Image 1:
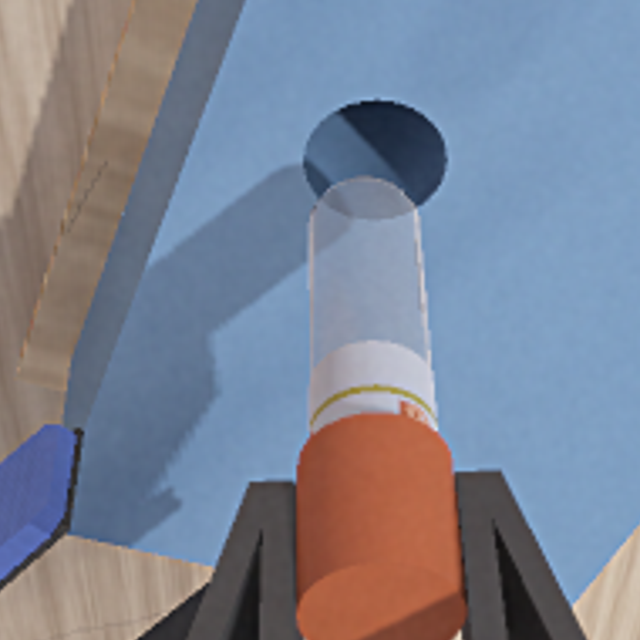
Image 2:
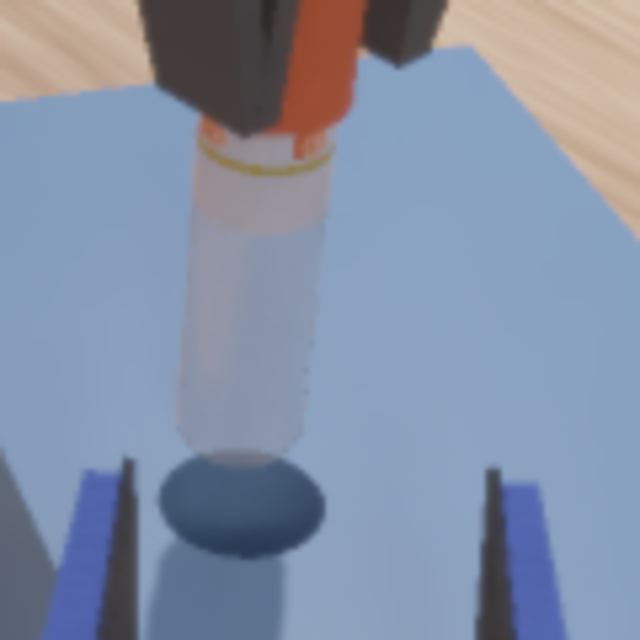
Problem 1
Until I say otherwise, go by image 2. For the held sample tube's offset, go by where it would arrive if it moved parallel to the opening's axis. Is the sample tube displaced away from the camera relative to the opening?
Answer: No
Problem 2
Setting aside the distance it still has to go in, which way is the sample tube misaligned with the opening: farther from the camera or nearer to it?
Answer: Nearer
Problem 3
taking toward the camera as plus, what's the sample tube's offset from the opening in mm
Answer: +1.0 mm
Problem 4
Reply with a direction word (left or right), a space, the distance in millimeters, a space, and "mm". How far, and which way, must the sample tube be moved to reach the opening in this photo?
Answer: right 0.7 mm
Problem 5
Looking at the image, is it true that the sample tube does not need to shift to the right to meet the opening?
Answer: No
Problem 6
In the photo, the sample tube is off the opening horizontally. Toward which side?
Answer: The left side
